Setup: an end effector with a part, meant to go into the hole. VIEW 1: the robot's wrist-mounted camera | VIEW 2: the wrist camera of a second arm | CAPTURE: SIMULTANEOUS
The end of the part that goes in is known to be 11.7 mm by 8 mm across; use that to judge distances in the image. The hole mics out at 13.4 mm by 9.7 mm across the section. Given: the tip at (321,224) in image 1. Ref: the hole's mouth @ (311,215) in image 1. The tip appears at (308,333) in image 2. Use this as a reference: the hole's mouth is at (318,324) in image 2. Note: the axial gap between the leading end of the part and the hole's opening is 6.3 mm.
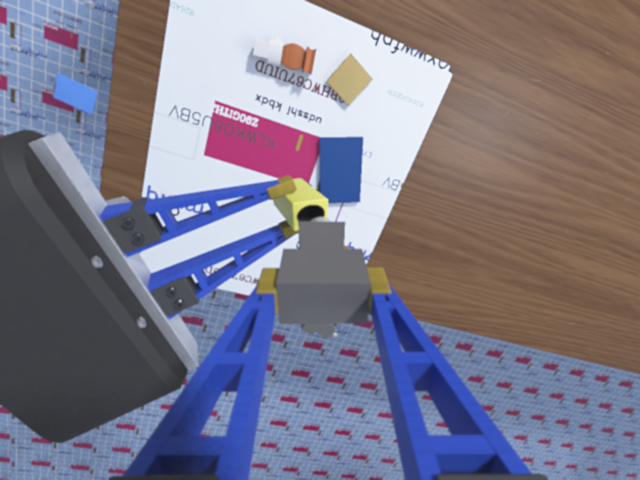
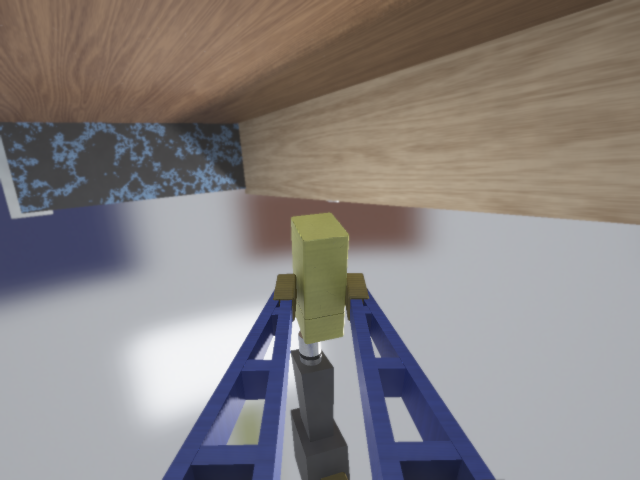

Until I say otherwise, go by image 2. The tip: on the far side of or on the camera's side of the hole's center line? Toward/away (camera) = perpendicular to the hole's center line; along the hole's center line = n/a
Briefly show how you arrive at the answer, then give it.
Image 2: tip at (308,333), hole at (318,324)
Image 1: tip at (321,224), hole at (311,215)
Let g be the gap along the axis, d the offset away from image 2's camera, and s the offset to the right in image 2
s ≈ -3.5 mm
In image 2 it looks 3.4 mm out along the axis: 0.75 g - 0.67 d - 0.01 s = 3.4
In image 1 it looks 0.3 mm across the axis (right is positive): 0.91 d + 0.42 s = 0.3
Solving: g = 6.2 mm, d = 1.9 mm
Final answer: Far side
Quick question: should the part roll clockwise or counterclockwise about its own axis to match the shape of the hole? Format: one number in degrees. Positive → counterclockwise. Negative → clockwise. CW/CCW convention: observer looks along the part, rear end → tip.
1
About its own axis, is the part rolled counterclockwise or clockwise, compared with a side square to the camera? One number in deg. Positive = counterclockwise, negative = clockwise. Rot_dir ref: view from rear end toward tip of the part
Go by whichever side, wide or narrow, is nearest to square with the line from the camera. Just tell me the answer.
-12
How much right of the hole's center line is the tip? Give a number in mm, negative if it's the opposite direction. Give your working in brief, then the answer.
Tip at (308,333), hole at (318,324)
Gap along the axis ≈ 6.3 mm
Pushed straight in, it lands at (308,320)
Its miss has a component of 9.6 px left
Scale that way ≈ 2.73 px/mm
Offset = 9.6 / 2.73 = 3.5 mm
Final answer: -3.5
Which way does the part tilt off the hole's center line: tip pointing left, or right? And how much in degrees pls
4° left
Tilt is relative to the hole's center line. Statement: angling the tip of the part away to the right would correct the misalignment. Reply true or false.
true
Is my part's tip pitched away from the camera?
Yes.
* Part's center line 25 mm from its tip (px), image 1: (322,250)
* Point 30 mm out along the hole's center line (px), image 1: (336,240)
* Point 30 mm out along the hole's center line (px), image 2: (317,381)
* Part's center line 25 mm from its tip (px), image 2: (313,395)
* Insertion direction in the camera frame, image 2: [0.01, -0.88, -0.47]
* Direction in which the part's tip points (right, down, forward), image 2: [-0.08, -0.99, -0.13]
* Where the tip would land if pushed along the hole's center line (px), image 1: (316,219)
